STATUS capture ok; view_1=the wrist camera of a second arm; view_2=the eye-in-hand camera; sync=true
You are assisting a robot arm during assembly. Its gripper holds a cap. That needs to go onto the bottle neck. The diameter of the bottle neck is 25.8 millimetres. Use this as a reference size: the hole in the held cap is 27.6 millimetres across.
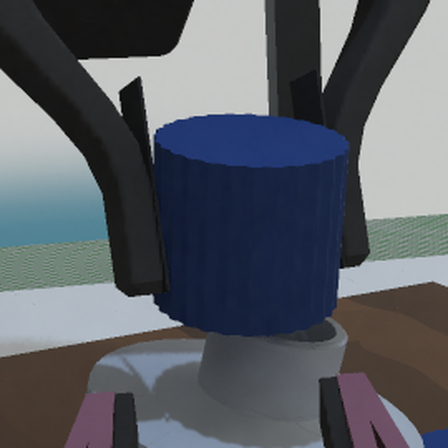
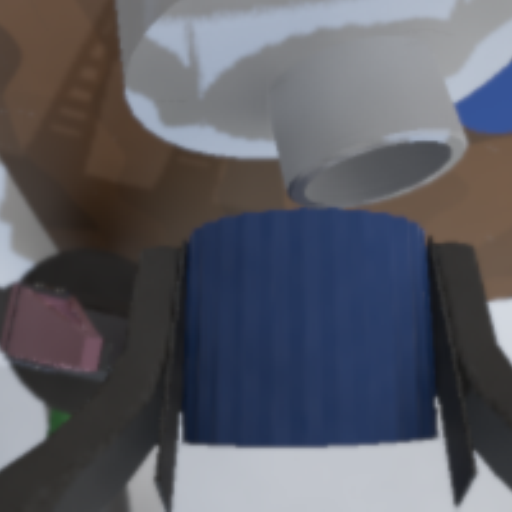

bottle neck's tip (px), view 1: (281, 319)
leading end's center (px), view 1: (245, 296)
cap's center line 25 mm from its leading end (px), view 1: (251, 160)
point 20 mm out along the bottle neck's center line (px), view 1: (307, 217)
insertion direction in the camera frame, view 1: [-0.24, 0.93, 0.29]
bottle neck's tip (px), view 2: (379, 175)
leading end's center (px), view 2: (306, 242)
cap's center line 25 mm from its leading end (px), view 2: (309, 418)
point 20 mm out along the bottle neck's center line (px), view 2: (420, 311)
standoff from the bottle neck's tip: 5.8 mm
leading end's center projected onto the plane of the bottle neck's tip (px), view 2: (297, 204)
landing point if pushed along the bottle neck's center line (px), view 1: (238, 327)

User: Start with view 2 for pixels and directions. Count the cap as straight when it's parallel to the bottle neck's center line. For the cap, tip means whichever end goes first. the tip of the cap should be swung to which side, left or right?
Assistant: left

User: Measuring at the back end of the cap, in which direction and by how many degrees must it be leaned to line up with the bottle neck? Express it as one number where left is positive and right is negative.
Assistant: -11.9°

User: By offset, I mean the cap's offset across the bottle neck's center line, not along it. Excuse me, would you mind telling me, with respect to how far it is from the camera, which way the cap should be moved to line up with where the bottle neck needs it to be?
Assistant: Nearer the camera

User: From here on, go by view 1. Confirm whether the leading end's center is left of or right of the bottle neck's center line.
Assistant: left

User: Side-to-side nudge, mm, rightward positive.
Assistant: 7.4 mm

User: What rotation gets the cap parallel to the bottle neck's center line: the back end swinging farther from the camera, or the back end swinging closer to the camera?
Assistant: farther

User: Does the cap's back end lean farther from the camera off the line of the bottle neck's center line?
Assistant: no
